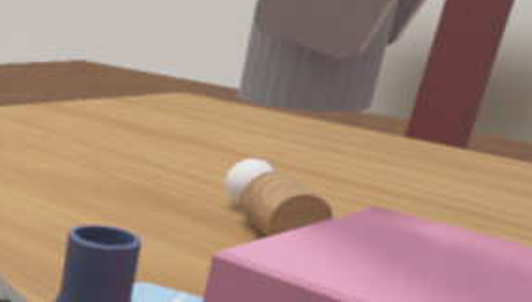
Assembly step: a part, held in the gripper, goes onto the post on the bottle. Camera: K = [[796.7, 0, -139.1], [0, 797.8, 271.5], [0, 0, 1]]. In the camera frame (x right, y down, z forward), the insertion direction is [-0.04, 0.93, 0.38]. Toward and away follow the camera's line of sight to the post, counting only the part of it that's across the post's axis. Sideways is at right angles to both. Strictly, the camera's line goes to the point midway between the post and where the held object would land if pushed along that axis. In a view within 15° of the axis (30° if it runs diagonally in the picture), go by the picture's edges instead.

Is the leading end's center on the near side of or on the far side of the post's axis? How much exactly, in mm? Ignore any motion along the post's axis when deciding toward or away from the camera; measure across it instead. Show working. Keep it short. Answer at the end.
Leading end at [302, 101], post at [104, 235]
Gap along the axis ≈ 22.3 mm
Pushed straight on, it lands at [268, 239]
Its miss has a component of 22.0 px to the far side
Scale that way ≈ 1.86 px/mm
Offset = 22.0 / 1.86 = 11.8 mm
Answer: 11.8 mm to the far side
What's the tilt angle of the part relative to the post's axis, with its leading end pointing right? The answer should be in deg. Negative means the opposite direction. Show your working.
Leading end at [302, 101]
10 mm back along its center line: [317, 32]
If it were straight, that would be at [318, 33]
The difference has a component of 1.2 px left
At about 7.62 px/mm, that's 1.2 / 7.62 = 0.2 mm
Its upper end leans asin(0.2 / 10) = 1° that way, so its leading end points right
Answer: 1
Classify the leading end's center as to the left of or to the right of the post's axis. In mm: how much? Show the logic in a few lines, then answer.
Leading end at [302, 101], post at [104, 235]
Gap along the axis ≈ 22.3 mm
Pushed straight on, it lands at [268, 239]
Its miss has a component of 161.4 px right
Scale that way ≈ 6.64 px/mm
Offset = 161.4 / 6.64 = 24.3 mm
Answer: 24.3 mm right
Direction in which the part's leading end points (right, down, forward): [-0.02, 0.93, 0.37]
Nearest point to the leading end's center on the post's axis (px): [127, 96]
